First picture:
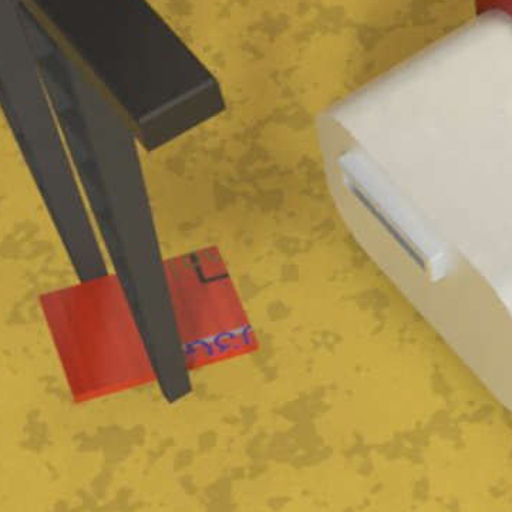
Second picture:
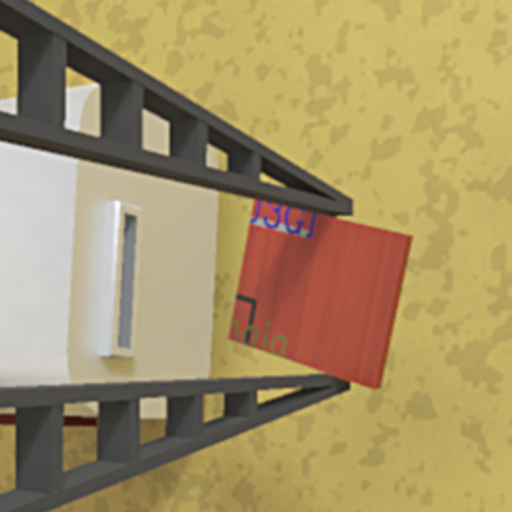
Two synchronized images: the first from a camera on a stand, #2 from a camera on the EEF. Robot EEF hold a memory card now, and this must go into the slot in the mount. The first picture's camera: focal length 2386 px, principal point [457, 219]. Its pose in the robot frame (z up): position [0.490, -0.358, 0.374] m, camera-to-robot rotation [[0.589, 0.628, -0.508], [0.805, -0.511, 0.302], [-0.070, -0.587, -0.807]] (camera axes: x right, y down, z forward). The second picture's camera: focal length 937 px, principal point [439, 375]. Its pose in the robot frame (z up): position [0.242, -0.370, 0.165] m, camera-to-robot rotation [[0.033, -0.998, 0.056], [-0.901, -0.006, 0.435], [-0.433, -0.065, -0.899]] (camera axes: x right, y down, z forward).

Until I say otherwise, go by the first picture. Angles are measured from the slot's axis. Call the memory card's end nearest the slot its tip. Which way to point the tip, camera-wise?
Away from the camera.
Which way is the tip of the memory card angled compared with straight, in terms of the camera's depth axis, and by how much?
Toward the camera, 4°
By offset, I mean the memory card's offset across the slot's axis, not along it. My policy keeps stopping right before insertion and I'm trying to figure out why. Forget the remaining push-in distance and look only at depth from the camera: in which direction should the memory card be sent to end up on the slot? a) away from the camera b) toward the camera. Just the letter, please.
a
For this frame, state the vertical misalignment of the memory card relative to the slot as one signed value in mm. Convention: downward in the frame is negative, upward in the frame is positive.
+2.4 mm
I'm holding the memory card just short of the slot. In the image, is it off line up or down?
up
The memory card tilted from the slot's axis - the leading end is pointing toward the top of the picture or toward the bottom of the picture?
down
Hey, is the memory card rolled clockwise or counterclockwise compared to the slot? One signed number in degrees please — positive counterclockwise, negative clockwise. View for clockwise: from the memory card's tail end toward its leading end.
5
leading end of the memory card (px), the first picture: [237, 296]
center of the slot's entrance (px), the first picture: [383, 221]
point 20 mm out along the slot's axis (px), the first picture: [289, 279]
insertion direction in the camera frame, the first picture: [0.80, -0.51, 0.30]
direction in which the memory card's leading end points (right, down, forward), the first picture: [0.93, -0.27, 0.23]
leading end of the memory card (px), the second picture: [244, 270]
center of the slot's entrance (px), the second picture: [127, 280]
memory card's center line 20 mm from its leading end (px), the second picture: [333, 295]
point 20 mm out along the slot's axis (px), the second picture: [212, 276]
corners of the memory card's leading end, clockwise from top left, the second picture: [253, 198], [261, 200], [235, 339], [226, 338]
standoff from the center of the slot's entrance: 3.02 cm
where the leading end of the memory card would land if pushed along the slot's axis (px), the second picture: [110, 277]
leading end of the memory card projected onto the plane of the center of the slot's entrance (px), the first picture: [380, 206]
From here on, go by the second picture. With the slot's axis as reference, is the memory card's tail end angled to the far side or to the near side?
near side
